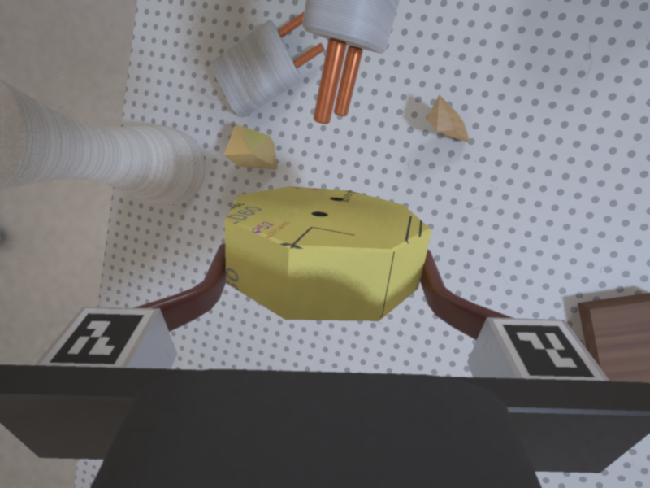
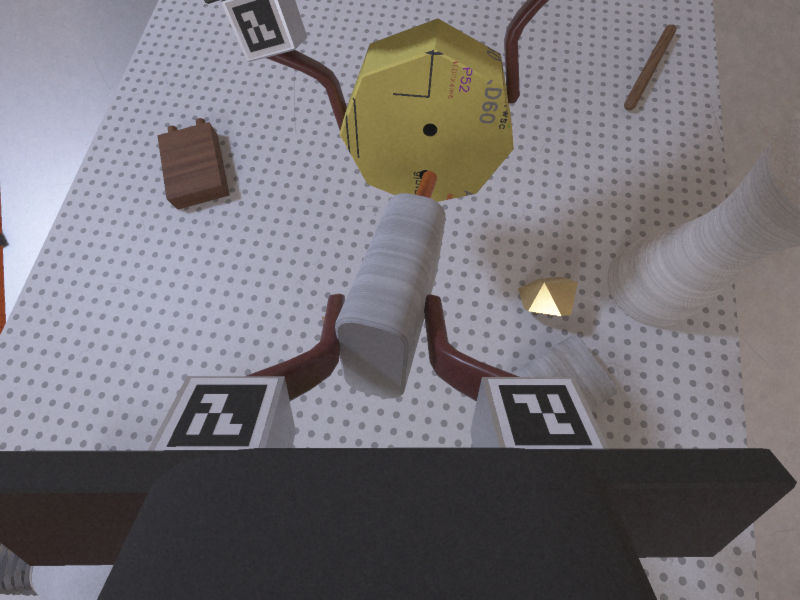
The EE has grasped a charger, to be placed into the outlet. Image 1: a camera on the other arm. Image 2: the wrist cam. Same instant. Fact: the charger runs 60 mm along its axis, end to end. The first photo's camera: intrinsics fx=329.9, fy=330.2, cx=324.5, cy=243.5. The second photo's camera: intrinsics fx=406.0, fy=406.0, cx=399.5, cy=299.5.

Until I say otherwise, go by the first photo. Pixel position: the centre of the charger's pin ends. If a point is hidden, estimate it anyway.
x=331, y=118
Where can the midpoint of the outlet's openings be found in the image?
x=328, y=205
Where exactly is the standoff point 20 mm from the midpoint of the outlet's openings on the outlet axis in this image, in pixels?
x=335, y=138
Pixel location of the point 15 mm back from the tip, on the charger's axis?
x=344, y=57
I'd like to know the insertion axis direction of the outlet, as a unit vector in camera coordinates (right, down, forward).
[-0.09, 0.92, 0.38]
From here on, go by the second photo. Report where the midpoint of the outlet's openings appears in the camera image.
x=427, y=153
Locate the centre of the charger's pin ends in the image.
x=427, y=202
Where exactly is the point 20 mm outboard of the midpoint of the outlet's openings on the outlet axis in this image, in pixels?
x=424, y=193
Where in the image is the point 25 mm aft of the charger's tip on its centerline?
x=408, y=257
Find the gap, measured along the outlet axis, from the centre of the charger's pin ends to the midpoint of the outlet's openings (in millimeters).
25.3 mm
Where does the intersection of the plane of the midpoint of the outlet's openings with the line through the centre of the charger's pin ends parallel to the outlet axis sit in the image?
x=431, y=150
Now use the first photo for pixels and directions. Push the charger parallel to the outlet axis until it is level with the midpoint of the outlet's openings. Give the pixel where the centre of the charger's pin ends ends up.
x=323, y=206
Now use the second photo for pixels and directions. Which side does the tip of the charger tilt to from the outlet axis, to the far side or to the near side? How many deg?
Far side, 5°
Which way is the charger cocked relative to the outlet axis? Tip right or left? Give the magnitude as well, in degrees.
Right, 9°
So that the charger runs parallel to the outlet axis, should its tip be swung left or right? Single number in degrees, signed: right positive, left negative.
-9
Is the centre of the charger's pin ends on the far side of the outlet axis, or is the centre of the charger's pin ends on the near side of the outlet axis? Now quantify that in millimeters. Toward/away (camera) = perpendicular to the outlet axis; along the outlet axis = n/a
Near side, 1.5 mm
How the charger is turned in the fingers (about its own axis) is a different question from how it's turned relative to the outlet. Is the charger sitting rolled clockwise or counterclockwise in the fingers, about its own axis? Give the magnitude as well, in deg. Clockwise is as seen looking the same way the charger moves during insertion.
0°
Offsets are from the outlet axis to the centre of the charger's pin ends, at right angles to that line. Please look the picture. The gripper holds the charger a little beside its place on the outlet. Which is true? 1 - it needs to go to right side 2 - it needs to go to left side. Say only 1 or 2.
2
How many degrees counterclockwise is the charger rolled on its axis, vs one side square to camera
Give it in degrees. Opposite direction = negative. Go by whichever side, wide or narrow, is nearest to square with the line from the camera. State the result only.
10
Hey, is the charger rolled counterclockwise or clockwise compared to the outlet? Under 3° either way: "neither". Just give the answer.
neither
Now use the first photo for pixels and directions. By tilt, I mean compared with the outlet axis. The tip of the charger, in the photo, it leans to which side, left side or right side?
left
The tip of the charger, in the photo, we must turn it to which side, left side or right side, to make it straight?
right
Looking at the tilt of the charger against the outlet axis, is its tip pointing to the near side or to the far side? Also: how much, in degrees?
Far side, 7°
